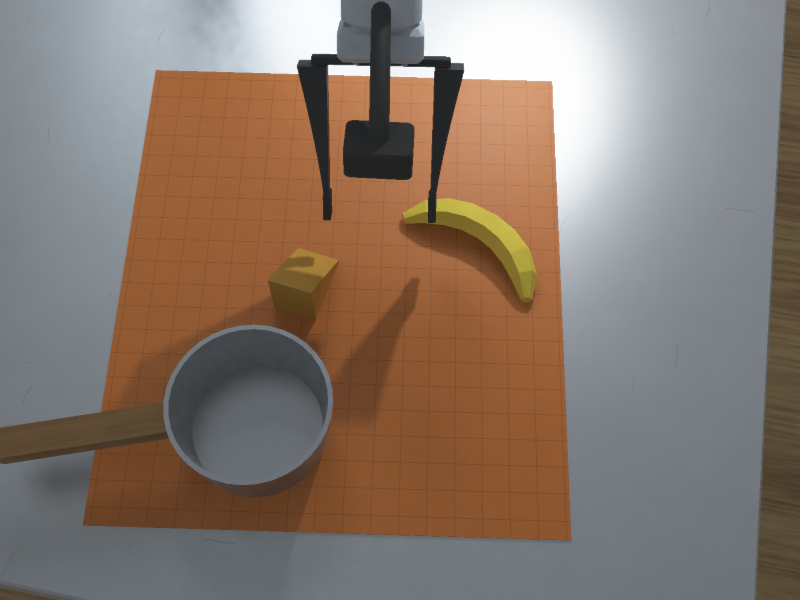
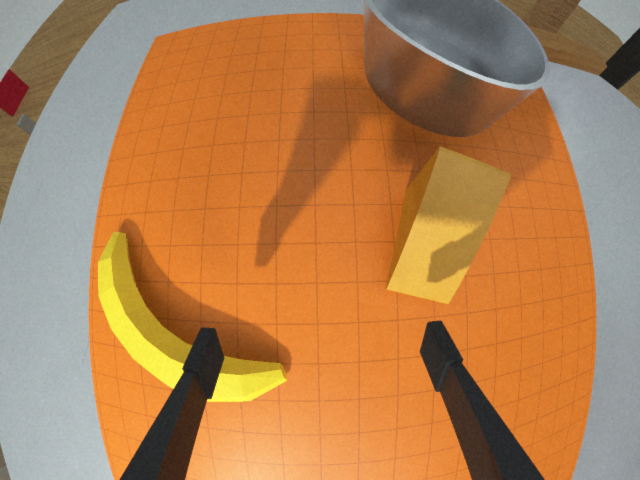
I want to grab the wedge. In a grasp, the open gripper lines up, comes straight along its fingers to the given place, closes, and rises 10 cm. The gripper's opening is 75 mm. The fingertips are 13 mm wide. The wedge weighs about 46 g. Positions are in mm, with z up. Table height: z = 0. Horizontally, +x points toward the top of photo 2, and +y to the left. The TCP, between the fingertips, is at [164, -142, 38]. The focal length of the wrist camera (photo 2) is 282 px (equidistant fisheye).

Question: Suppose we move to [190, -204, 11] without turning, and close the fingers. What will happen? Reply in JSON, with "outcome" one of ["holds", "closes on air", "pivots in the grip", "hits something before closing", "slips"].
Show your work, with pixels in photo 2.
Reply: Open fingertips: [373, 281] and [505, 271]
Their height above the table: 11 mm
Way in: clear.
The fingers overlap it by 4 mm from their tips.
They meet a corner or a slope.
That's too steep for friction to hold.
Answer: {"outcome": "slips"}

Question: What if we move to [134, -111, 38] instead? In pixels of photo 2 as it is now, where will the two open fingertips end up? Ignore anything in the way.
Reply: [154, 404] and [338, 418]
